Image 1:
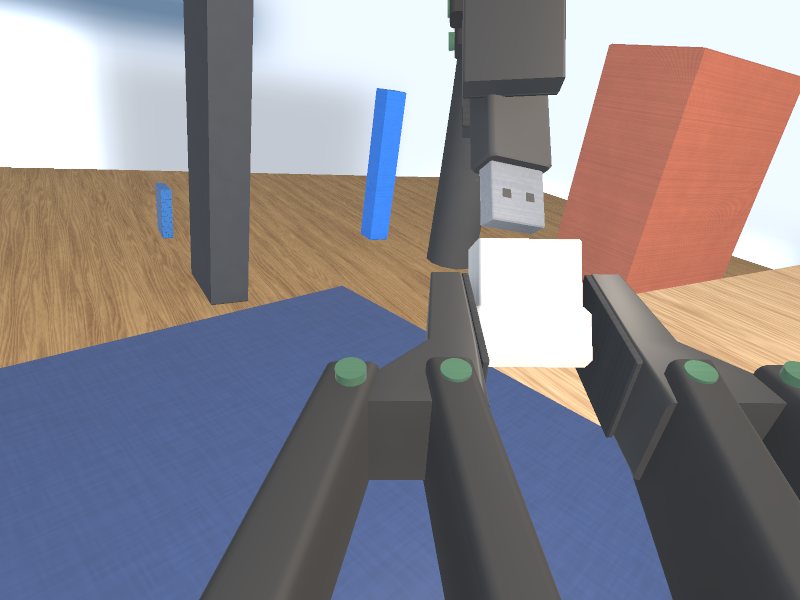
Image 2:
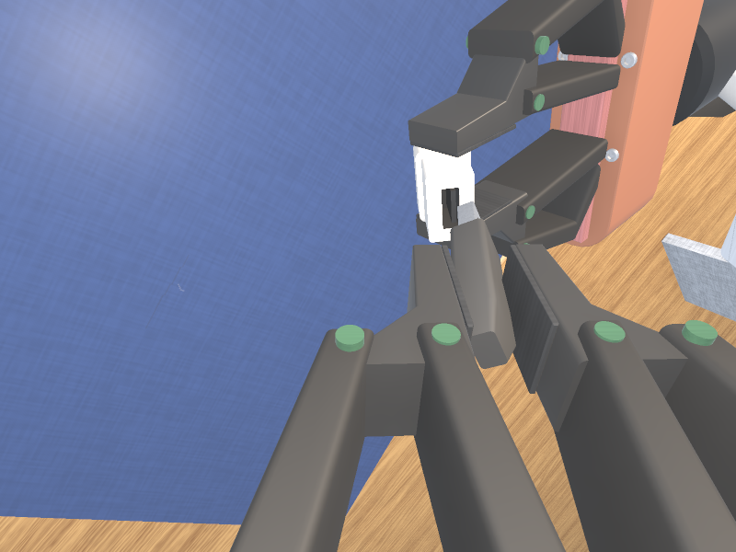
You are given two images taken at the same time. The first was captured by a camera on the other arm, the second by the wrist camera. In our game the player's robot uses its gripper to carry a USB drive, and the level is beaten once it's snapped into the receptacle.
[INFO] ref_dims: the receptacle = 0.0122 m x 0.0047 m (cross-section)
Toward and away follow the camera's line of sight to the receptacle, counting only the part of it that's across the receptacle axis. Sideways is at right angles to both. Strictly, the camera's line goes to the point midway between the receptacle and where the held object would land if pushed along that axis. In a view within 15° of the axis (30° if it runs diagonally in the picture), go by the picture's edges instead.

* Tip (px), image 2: (472, 221)
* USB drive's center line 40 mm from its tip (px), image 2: (483, 319)
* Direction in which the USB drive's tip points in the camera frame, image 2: [0.12, -0.59, 0.80]
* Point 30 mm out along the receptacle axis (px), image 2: (469, 272)
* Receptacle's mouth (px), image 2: (450, 208)
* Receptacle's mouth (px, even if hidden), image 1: (522, 245)
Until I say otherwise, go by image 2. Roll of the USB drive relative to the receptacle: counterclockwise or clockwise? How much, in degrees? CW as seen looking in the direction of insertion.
Counterclockwise, 19.6°
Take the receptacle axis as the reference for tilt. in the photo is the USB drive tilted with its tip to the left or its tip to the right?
right
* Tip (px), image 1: (512, 227)
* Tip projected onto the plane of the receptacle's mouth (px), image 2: (471, 217)
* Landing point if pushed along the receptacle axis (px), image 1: (513, 239)
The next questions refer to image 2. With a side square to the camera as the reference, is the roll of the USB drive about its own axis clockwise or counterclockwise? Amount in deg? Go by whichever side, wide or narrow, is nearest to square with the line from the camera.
Counterclockwise, 14.0°
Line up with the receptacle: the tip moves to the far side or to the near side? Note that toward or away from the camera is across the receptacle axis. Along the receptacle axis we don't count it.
Near side
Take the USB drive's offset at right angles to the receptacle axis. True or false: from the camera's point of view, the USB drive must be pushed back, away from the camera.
False
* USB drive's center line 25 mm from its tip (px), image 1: (508, 111)
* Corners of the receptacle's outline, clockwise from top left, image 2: (441, 189), (459, 187), (459, 227), (442, 229)
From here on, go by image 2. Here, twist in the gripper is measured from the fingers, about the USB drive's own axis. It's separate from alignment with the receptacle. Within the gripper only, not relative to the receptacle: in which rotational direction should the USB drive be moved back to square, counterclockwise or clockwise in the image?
Clockwise
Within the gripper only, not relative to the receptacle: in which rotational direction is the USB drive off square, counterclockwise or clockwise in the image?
Counterclockwise
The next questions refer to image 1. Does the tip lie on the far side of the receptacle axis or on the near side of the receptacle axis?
Near side
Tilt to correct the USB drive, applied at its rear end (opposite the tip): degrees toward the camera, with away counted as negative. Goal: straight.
6.6°
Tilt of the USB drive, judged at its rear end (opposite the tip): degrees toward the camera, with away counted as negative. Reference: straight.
-6.6°
